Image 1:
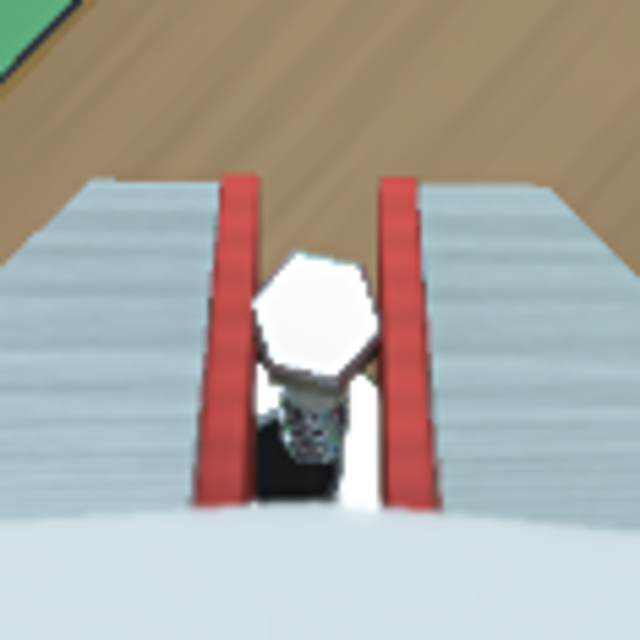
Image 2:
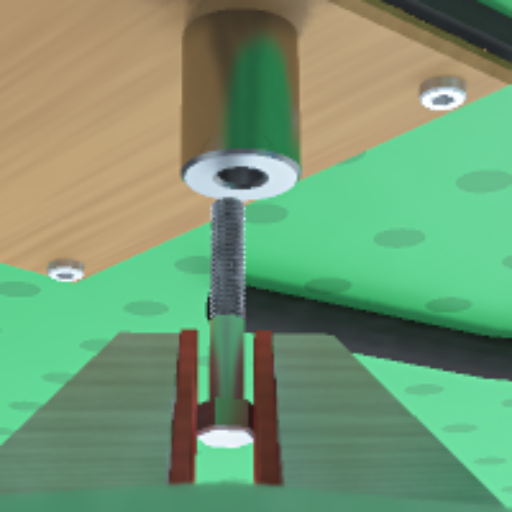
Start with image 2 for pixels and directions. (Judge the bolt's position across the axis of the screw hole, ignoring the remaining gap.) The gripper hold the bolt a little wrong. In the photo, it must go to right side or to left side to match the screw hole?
Right side

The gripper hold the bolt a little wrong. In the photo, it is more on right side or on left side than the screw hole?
Left side

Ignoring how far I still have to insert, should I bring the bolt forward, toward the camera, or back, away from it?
I should bring it forward.

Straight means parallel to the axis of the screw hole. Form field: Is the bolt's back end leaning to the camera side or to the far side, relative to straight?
The back end leans 4° to the camera side.

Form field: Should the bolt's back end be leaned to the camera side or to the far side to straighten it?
The back end should be leaned 4° to the far side.
